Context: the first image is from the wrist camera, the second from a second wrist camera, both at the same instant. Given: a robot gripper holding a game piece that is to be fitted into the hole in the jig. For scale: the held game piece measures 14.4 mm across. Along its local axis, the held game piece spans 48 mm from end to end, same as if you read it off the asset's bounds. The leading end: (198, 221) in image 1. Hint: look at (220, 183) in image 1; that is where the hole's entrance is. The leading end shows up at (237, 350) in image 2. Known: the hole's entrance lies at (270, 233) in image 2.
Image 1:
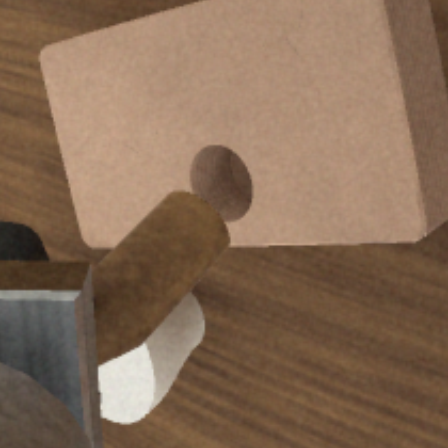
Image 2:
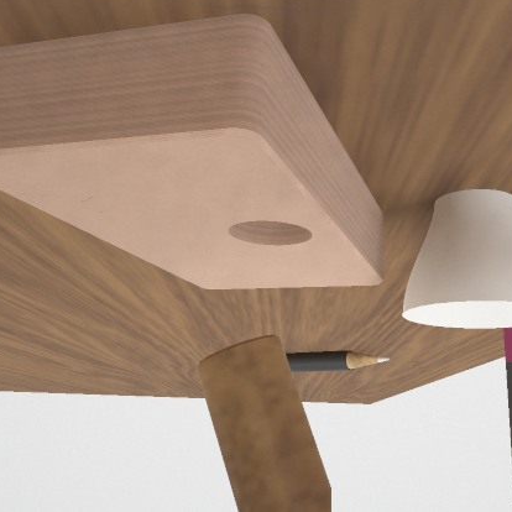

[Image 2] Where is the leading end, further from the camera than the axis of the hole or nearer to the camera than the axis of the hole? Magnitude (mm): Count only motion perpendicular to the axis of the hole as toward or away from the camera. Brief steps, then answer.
Image 2: leading end at (237, 350), hole at (270, 233)
Image 1: leading end at (198, 221), hole at (220, 183)
Let g be the gap along the axis, d the offset away from image 2's camera, and s the offset to the right in image 2
s ≈ -4.3 mm
In image 2 it looks 19.5 mm out along the axis: 0.96 g + 0.28 d = 19.5
In image 1 it looks 4.6 mm across the axis (down is positive): -0.57 d + 0.82 s = 4.6
Solving: g = 24.5 mm, d = -14.3 mm
So: Nearer, 14.3 mm
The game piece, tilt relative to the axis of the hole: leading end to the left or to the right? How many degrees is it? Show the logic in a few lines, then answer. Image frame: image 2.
Leading end at (237, 350)
20 mm back along its center line: (277, 473)
If it were straight, that would be at (227, 482)
The difference has a component of 49.0 px to the right
At about 6.47 px/mm, that's 49.0 / 6.47 = 7.6 mm
Its tail end leans asin(7.6 / 20) = 22° that way, so its leading end points to the left
So: Left, 22°
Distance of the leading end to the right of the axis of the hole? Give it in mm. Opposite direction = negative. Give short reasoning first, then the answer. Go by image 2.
Leading end at (237, 350), hole at (270, 233)
Gap along the axis ≈ 24.5 mm
Pushed straight in, it lands at (249, 210)
Its miss has a component of 22.8 px to the left
Scale that way ≈ 5.29 px/mm
Offset = 22.8 / 5.29 = 4.3 mm
So: -4.3
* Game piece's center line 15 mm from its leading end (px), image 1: (146, 276)
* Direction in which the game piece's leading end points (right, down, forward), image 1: [0.58, -0.59, 0.56]
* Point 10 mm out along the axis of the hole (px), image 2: (266, 283)
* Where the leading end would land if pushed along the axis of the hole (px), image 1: (277, 185)
